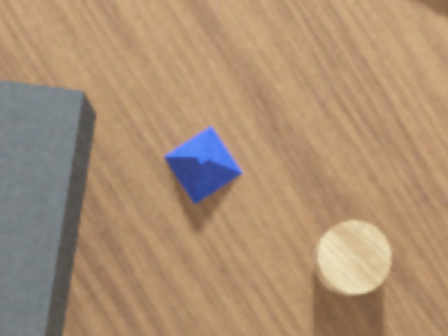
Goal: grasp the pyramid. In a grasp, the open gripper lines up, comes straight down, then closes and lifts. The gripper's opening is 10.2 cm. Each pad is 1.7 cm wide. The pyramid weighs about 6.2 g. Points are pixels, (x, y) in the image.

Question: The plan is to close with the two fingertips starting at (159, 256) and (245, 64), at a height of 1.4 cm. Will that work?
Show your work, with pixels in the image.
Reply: Way in: clear.
The fingers overlap it by 0.8 cm from their tips.
They meet a corner or a slope.
That's too steep for friction to hold.
Answer: No
